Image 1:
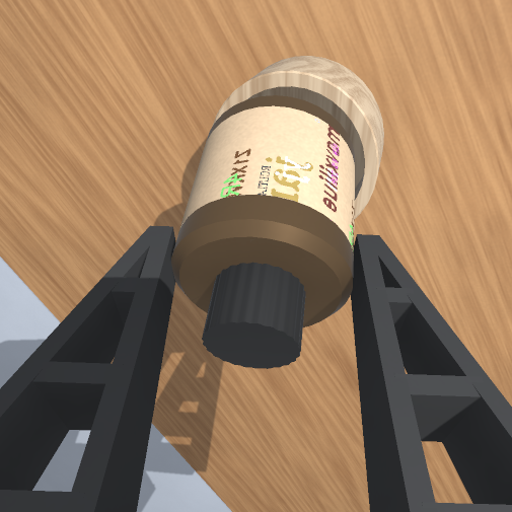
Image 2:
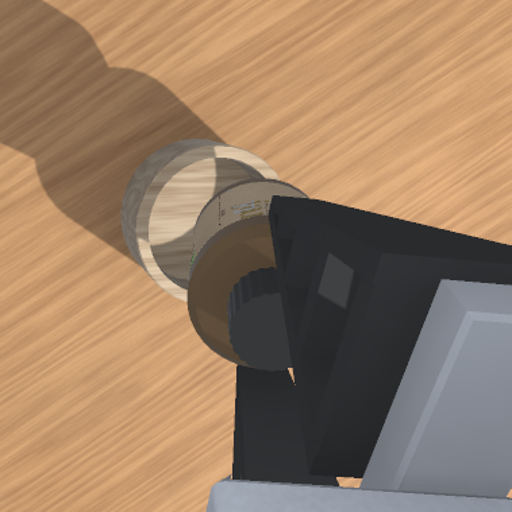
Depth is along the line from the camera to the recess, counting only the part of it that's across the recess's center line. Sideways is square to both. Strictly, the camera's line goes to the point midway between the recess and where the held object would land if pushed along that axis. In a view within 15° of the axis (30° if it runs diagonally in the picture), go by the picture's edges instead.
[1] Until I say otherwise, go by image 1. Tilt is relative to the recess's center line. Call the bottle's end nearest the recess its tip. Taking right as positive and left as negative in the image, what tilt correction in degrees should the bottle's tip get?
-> 7°
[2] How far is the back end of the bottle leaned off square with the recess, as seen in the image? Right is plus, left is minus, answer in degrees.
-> 7°
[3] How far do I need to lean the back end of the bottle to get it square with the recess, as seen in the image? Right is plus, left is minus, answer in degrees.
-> -7°
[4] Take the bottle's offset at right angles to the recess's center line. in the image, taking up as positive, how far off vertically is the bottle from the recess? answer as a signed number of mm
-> +6.9 mm
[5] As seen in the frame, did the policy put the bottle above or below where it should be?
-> Above
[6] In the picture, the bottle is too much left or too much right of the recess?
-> Too much right
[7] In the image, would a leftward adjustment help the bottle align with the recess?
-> Yes
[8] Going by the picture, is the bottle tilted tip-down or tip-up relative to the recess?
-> tip-up
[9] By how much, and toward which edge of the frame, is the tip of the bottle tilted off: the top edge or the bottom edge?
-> 20° toward the top edge
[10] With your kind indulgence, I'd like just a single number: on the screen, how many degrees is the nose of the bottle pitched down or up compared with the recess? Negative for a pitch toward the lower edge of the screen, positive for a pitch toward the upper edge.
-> +20°
